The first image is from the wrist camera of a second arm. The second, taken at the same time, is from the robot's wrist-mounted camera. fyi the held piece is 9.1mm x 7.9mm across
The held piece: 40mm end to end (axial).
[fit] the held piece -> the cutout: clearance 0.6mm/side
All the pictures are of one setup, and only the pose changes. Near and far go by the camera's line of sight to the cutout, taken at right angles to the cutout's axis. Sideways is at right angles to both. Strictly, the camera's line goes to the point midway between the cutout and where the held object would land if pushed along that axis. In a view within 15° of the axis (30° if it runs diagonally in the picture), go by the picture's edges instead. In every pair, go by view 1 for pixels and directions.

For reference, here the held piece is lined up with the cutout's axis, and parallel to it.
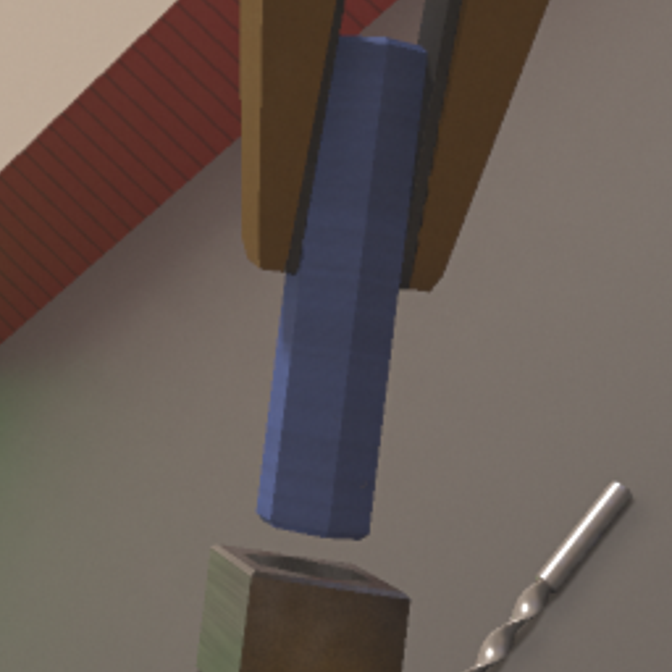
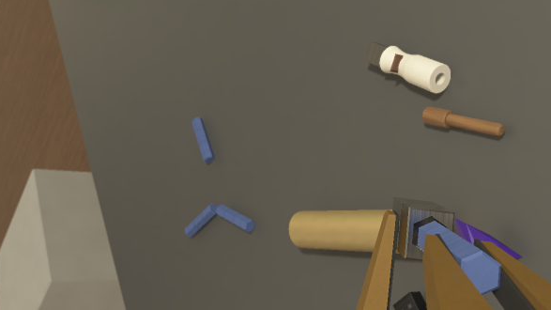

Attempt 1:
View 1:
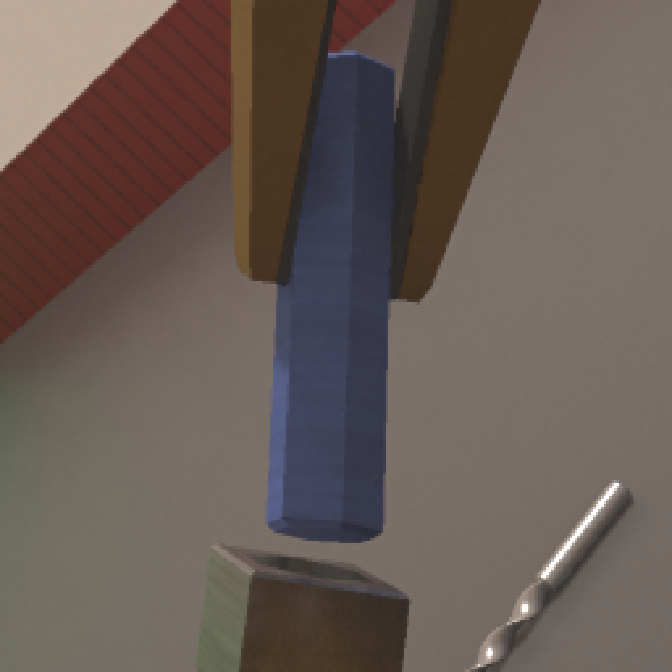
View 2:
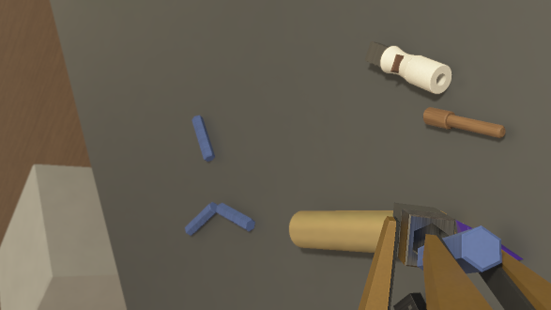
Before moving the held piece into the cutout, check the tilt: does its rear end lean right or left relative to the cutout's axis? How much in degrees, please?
left, 5 deg

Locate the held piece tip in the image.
[323, 535]

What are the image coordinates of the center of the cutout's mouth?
[306, 567]

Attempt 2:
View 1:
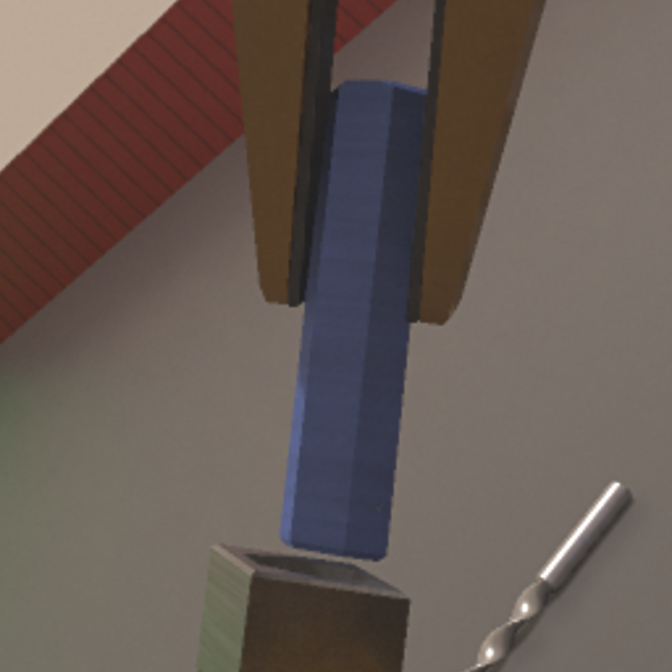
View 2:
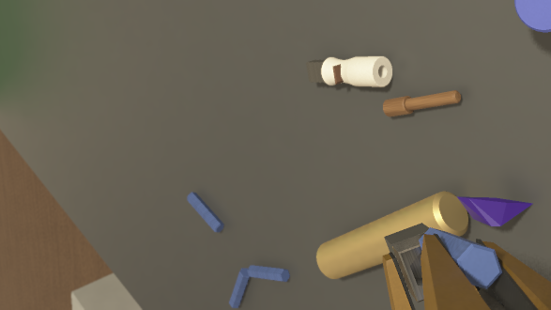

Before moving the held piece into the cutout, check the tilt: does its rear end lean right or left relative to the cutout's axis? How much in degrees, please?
left, 1 deg

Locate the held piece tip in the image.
[331, 553]

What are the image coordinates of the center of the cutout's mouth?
[306, 567]

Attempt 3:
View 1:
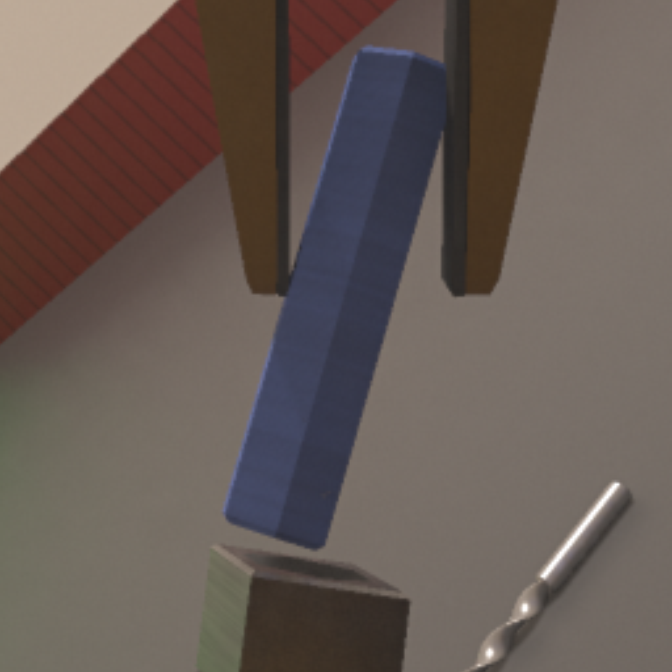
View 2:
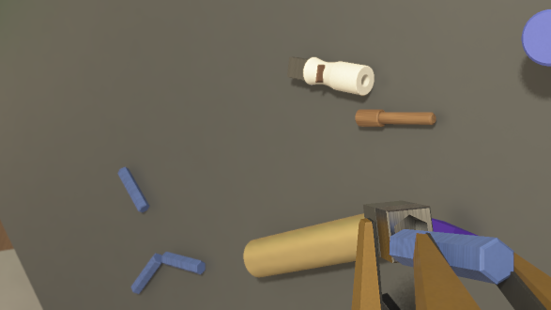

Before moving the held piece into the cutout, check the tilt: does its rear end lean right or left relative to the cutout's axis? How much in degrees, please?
right, 8 deg

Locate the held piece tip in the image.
[270, 536]

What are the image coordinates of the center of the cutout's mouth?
[306, 567]

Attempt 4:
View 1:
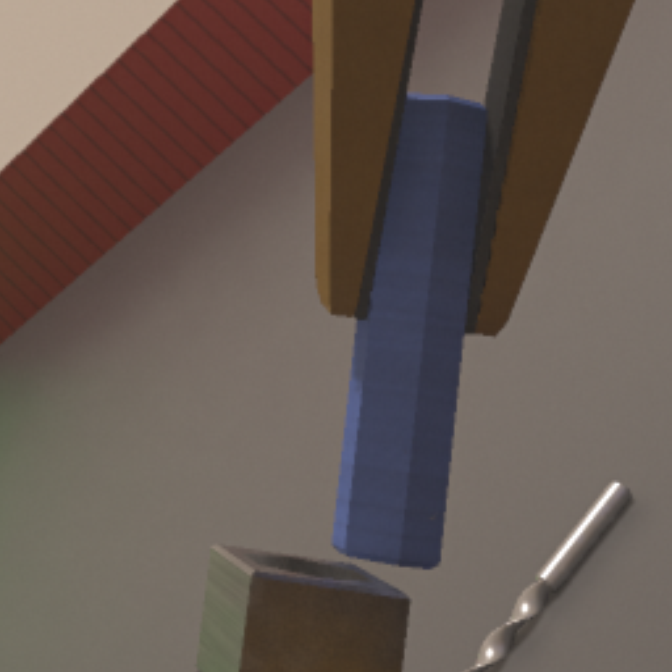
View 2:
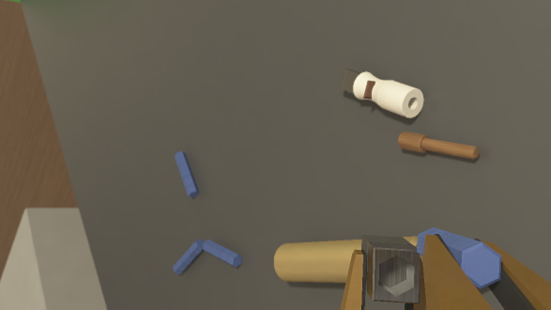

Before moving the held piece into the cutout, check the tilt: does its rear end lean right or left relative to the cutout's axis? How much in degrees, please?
left, 1 deg

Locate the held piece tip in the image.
[384, 561]

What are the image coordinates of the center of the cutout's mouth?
[306, 567]

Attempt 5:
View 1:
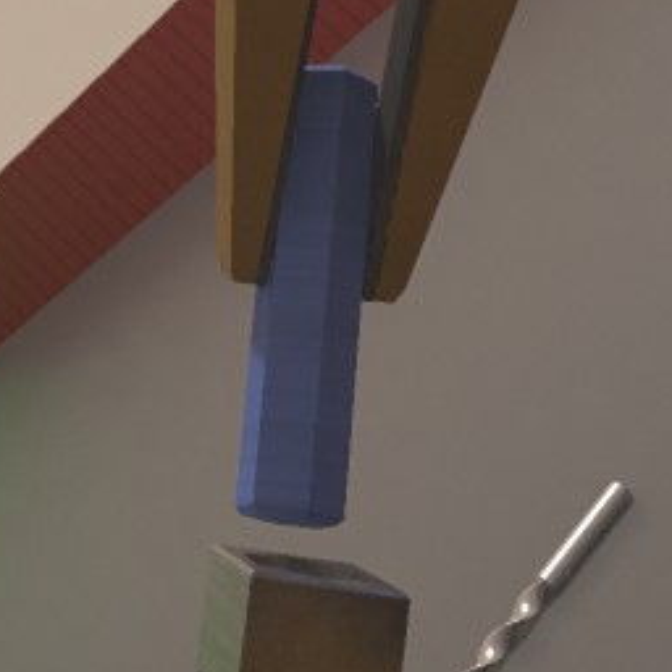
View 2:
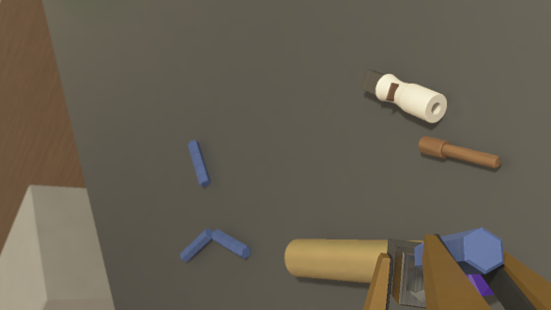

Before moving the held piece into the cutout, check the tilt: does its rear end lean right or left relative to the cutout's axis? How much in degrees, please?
left, 2 deg

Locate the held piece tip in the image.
[288, 520]

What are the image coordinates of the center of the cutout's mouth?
[306, 567]
